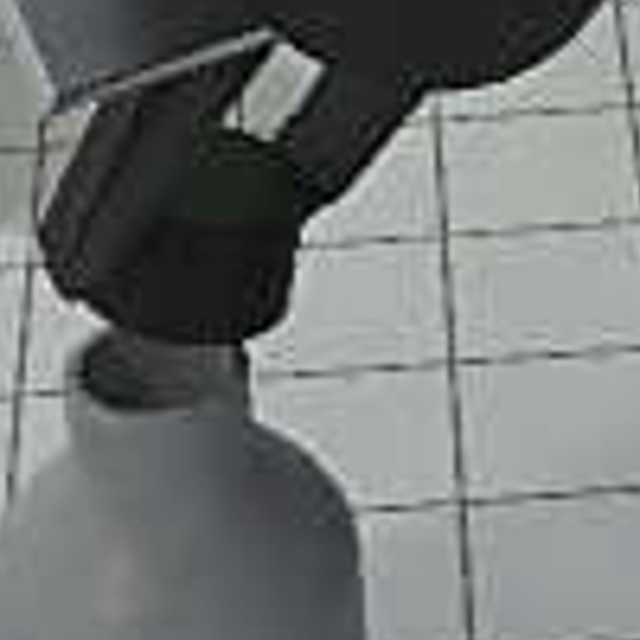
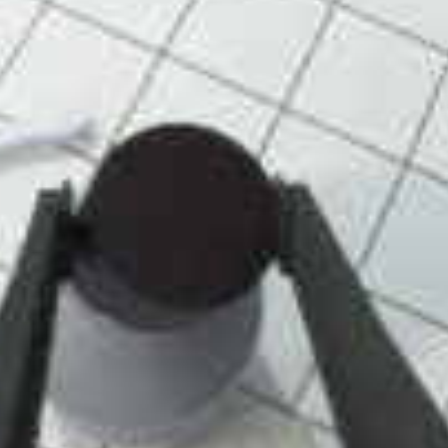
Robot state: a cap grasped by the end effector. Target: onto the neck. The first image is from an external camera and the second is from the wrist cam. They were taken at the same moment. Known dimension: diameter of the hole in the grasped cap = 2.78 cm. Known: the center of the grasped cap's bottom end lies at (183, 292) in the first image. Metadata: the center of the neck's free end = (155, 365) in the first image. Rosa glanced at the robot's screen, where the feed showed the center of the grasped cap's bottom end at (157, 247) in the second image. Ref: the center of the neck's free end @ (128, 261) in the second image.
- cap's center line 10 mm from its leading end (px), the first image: (193, 231)
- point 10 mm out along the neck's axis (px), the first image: (150, 308)
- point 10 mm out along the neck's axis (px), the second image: (127, 247)
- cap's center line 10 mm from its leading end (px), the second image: (172, 231)
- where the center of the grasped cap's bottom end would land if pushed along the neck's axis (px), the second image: (158, 262)
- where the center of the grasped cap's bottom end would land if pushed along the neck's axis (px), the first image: (188, 352)

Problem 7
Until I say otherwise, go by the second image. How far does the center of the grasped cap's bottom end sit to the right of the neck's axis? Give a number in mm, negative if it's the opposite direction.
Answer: 5.3

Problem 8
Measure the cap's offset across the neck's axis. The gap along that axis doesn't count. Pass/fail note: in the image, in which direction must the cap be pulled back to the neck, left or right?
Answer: Left

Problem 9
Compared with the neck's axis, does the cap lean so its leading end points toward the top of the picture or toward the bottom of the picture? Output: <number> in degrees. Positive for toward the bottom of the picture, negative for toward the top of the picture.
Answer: 1

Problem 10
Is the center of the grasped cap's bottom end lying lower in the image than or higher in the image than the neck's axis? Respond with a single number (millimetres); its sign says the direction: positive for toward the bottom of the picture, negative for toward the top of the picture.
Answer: 0.3
